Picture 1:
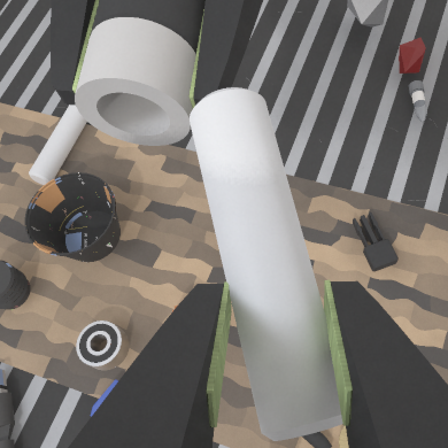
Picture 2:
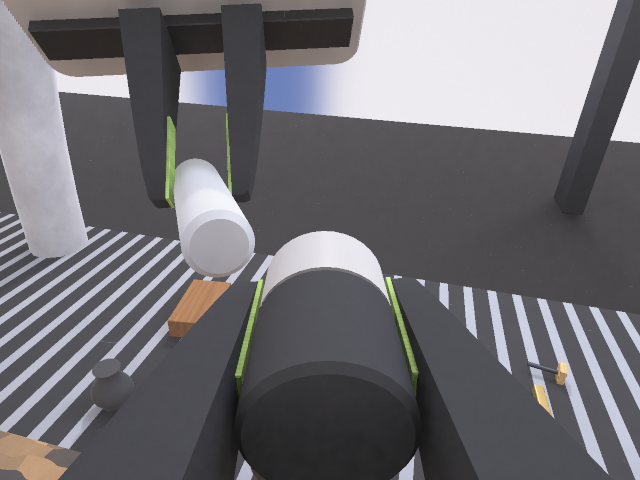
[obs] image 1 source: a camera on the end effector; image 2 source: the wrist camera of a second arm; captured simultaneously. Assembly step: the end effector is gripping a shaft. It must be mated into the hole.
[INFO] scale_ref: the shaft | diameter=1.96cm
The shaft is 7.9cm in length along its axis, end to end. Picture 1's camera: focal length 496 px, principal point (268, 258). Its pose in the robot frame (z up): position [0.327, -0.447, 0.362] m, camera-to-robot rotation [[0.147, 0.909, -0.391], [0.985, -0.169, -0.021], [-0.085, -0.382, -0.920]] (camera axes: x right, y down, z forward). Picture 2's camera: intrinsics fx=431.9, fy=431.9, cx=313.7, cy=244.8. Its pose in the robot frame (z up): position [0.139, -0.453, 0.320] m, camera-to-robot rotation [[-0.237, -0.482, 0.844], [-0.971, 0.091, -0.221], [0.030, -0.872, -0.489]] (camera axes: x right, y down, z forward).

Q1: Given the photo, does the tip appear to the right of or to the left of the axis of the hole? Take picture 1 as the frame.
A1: Right
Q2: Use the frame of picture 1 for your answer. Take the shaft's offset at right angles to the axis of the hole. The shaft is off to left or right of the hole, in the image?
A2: Right
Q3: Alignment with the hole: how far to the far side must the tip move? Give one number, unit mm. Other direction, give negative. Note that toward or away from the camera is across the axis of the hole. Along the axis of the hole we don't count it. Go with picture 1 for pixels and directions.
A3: 18.3
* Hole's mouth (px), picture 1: (133, 115)
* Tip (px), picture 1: (226, 107)
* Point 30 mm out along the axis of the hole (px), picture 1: (112, 215)
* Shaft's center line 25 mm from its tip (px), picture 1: (249, 196)
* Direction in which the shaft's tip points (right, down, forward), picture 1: [-0.24, -0.93, 0.27]
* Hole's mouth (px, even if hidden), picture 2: (324, 284)
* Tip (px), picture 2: (219, 246)
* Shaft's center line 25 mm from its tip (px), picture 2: (209, 218)
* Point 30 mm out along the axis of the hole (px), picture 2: (323, 237)
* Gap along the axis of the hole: 2.8 mm
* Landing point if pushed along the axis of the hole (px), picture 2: (217, 251)
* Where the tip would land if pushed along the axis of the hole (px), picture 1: (227, 97)
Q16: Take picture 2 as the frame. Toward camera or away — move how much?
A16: 3.5 mm away from the camera.
